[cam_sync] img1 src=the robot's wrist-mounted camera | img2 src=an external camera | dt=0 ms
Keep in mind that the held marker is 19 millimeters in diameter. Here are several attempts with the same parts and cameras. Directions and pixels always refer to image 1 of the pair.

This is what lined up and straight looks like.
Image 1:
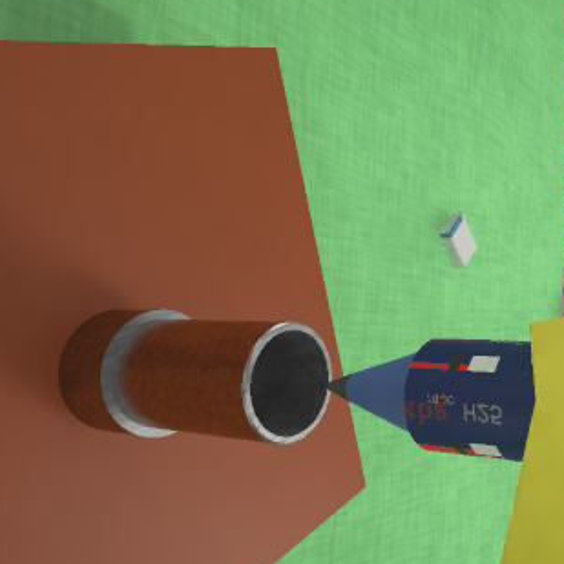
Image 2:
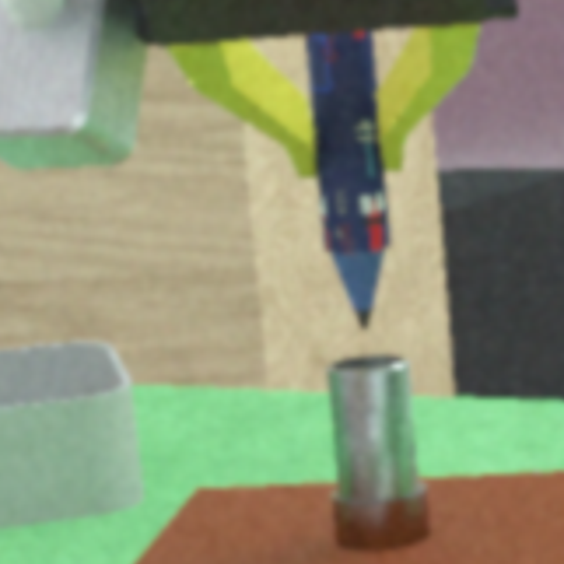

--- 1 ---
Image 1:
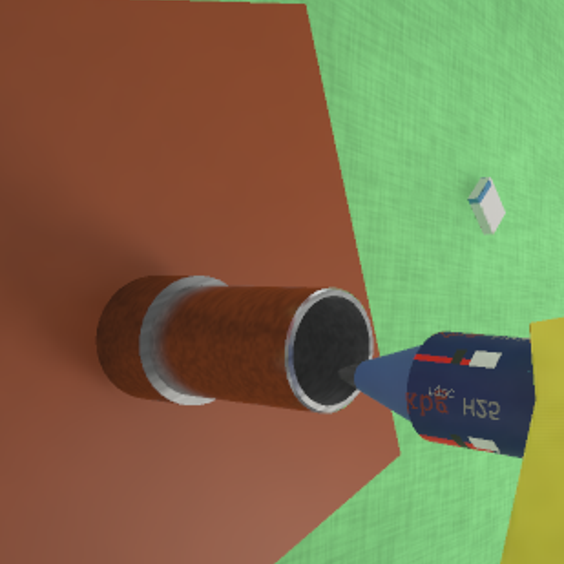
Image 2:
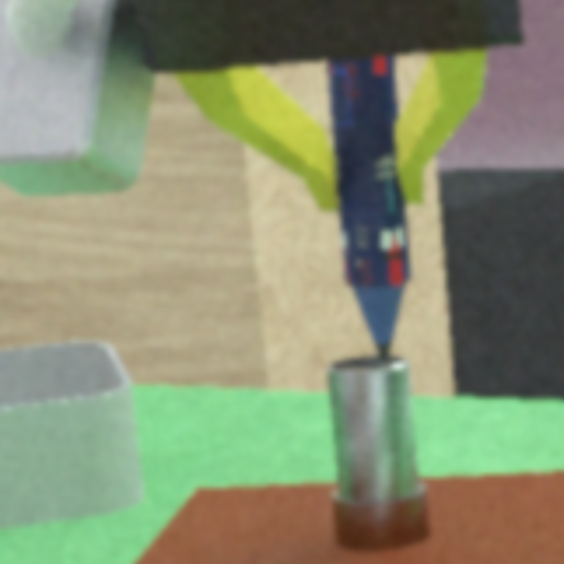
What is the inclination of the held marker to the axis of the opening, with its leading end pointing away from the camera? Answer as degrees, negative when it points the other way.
2

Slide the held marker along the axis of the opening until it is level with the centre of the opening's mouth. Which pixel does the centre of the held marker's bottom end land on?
[340, 373]

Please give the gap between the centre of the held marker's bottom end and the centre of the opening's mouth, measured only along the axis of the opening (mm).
0.2 mm

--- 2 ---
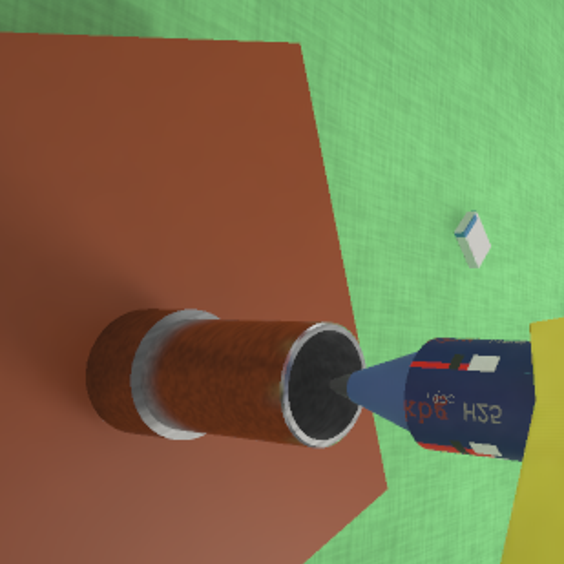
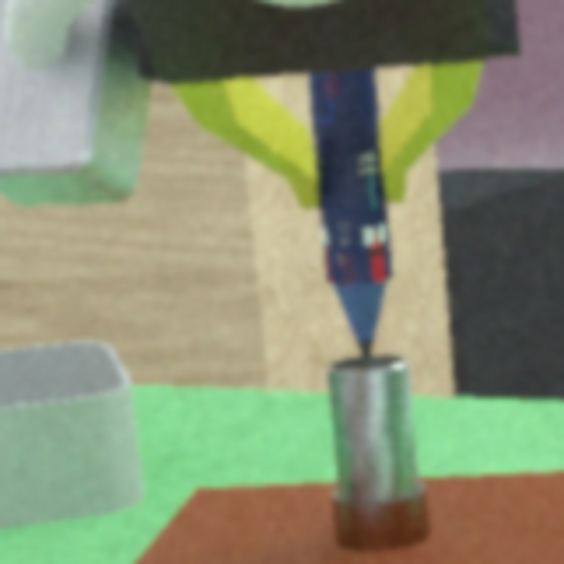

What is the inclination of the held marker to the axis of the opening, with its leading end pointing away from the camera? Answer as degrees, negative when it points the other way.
0

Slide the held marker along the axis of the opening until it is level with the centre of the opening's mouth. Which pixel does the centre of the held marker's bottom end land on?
[328, 384]

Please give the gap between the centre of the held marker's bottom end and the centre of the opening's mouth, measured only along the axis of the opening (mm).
1.1 mm
